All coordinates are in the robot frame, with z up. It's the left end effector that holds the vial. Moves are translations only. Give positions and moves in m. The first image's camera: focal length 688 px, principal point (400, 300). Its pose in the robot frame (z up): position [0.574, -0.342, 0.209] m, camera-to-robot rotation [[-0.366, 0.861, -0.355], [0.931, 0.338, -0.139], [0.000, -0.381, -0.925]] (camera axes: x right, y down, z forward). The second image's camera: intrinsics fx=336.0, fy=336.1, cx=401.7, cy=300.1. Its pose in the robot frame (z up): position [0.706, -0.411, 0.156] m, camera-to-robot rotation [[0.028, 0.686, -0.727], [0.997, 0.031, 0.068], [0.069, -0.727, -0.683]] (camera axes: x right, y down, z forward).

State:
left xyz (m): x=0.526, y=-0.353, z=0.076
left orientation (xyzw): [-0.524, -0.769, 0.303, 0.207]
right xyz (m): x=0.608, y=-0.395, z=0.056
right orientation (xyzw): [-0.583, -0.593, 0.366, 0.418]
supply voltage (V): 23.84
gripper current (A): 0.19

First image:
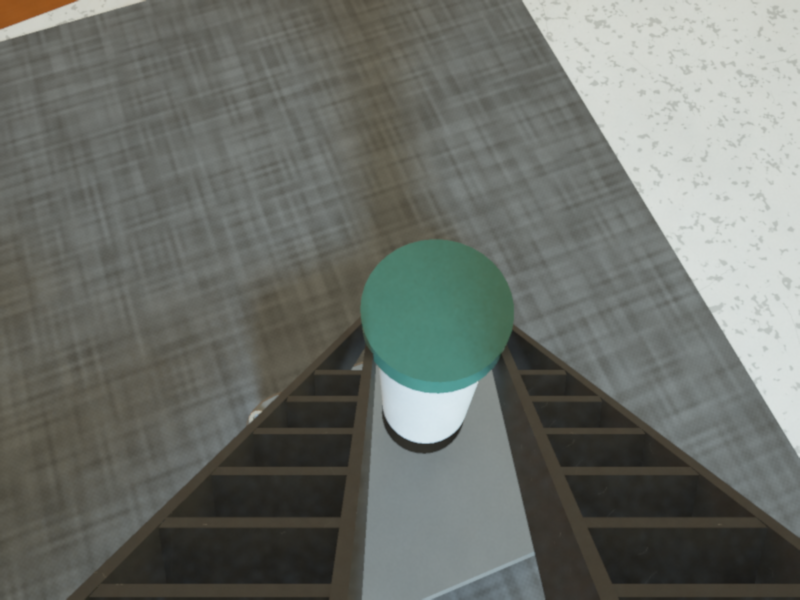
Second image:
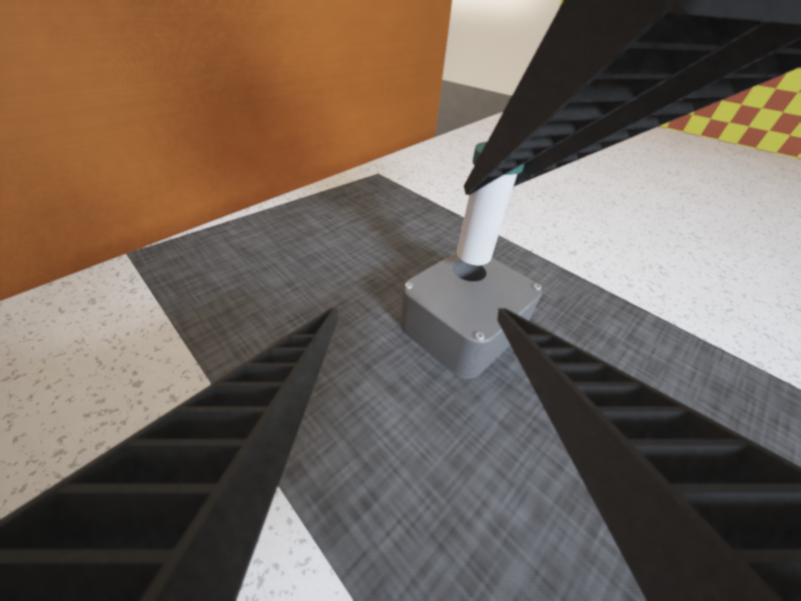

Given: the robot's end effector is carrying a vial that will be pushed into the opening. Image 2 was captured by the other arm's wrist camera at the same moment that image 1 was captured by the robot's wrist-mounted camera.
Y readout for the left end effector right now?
-0.353

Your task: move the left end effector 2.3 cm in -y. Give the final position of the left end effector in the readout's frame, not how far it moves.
x=0.526, y=-0.376, z=0.076

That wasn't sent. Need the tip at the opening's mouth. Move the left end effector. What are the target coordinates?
x=0.526, y=-0.353, z=0.064

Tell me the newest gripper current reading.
0.19 A
